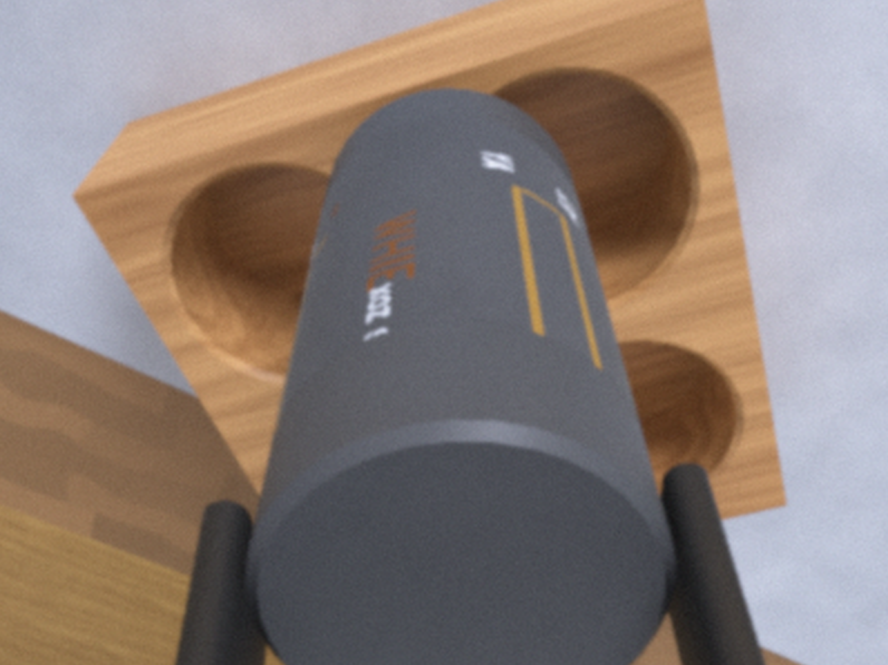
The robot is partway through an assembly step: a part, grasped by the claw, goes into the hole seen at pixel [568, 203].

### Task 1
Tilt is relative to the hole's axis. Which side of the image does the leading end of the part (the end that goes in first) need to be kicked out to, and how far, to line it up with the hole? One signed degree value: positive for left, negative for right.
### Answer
-3°
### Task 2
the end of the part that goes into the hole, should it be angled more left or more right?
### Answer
right
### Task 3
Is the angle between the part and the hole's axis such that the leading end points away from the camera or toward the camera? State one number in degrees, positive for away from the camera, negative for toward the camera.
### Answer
1
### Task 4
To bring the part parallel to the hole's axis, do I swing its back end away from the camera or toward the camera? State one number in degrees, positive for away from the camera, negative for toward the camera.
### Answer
1
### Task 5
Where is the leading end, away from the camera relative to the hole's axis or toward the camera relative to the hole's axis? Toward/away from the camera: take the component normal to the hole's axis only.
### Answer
toward
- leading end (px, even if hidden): (452, 214)
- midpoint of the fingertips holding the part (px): (461, 525)
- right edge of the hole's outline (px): (691, 200)
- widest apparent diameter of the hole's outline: 250 px
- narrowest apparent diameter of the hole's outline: 234 px
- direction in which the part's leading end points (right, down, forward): [-0.07, -0.63, 0.77]
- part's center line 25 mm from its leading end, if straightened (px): (448, 259)
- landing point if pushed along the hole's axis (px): (453, 196)
